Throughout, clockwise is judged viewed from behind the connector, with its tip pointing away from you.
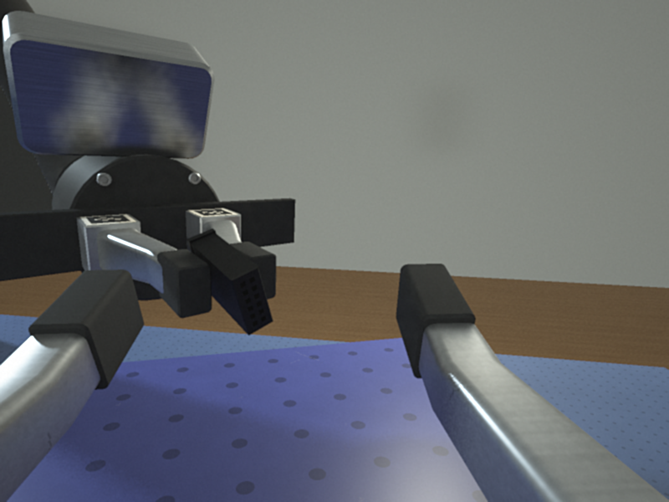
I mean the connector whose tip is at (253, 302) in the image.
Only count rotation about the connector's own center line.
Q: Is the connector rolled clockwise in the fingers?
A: Yes
